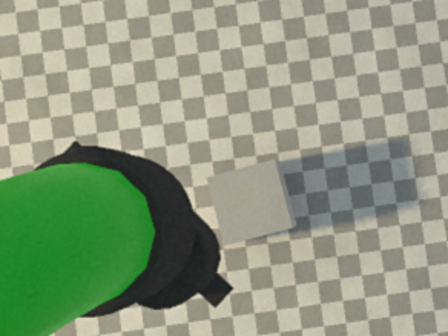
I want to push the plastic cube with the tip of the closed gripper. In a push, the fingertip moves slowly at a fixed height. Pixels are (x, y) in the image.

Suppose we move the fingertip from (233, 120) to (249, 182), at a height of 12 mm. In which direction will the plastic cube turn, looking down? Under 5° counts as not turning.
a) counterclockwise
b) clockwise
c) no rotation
c
